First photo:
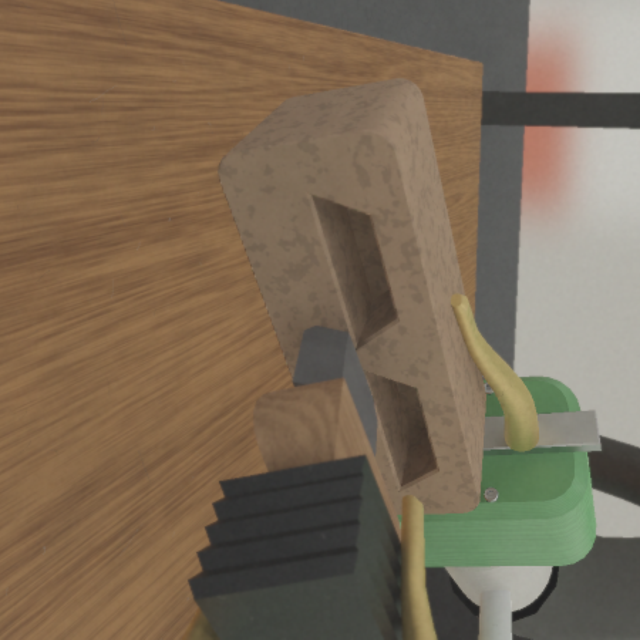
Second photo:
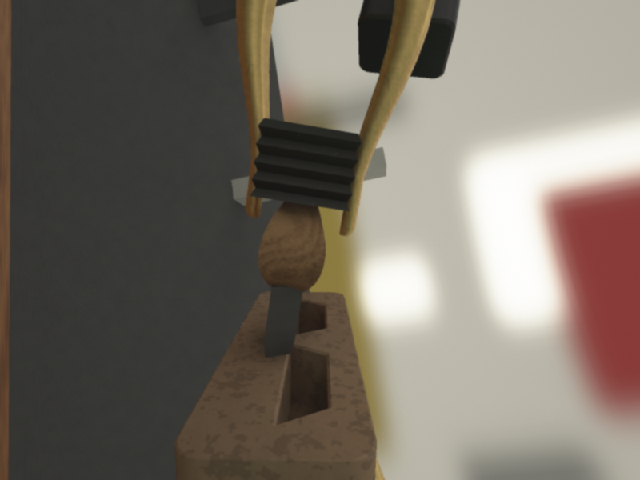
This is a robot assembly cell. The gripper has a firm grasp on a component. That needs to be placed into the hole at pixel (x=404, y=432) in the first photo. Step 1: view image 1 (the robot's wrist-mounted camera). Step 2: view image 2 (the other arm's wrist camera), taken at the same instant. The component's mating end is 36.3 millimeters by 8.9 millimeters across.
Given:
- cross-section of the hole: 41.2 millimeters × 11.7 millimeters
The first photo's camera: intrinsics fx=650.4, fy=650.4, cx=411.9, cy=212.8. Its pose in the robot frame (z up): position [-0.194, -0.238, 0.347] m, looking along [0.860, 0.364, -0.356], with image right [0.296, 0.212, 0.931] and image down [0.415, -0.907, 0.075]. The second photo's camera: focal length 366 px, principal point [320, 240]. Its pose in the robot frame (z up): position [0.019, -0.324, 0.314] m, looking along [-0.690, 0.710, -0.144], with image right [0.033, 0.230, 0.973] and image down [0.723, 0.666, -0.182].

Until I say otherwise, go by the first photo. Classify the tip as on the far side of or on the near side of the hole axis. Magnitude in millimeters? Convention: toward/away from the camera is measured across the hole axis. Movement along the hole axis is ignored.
Near side, 17.1 mm
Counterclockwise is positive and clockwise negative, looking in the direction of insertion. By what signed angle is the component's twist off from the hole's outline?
+1.7°
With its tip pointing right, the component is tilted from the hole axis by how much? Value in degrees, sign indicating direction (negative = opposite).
-8.5
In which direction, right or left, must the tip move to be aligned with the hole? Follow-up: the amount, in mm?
Right, 18.5 mm
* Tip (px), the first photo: [347, 368]
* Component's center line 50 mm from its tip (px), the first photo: [324, 553]
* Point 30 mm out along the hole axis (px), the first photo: [383, 533]
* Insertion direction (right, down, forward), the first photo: [0.14, -0.44, 0.88]
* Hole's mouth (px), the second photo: [306, 375]
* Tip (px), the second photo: [281, 337]
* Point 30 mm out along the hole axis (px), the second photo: [307, 269]
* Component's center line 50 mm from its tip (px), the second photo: [302, 190]
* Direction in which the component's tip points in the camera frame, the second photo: [-0.16, 0.97, 0.18]
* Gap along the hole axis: 1.2 mm
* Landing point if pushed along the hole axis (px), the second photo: [281, 340]
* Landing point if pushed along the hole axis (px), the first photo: [348, 365]
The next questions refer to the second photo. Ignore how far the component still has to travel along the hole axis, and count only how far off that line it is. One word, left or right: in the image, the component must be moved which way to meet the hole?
right
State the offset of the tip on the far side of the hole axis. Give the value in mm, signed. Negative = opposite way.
+24.0
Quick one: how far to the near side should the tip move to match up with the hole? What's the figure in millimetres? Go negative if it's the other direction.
+24.0
